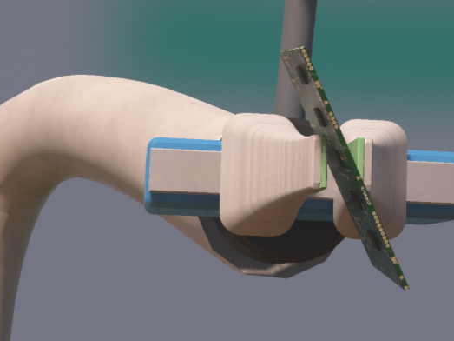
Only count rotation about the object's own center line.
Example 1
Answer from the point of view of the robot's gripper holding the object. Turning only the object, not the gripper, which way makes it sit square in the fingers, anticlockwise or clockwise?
Anticlockwise
